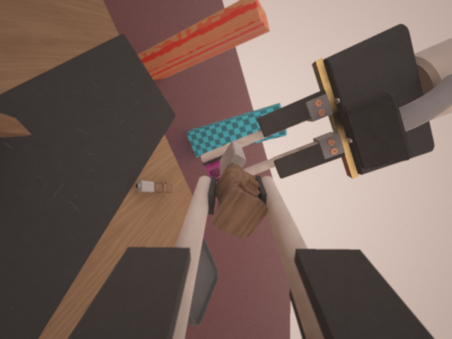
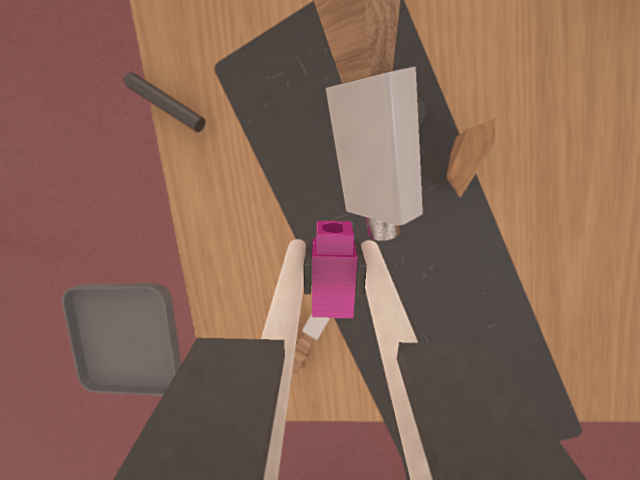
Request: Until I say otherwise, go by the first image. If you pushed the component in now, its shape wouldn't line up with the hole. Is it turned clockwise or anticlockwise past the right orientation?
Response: It's turned anticlockwise past it.
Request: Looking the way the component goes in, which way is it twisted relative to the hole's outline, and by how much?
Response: Counterclockwise, 36°
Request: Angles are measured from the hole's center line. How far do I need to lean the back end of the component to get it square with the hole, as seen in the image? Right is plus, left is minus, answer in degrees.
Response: -6°
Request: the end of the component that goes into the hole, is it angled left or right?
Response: left
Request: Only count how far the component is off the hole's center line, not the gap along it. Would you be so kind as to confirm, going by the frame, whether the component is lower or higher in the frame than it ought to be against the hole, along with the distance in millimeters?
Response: Higher, 20 mm
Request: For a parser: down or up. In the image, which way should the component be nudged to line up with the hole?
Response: down
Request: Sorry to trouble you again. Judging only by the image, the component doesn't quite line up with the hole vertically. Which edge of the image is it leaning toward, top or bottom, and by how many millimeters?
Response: Top, 20 mm
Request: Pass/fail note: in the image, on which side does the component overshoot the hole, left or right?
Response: Right
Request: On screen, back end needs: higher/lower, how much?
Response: Higher, 10°
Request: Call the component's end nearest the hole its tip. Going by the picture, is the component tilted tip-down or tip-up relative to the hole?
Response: tip-up
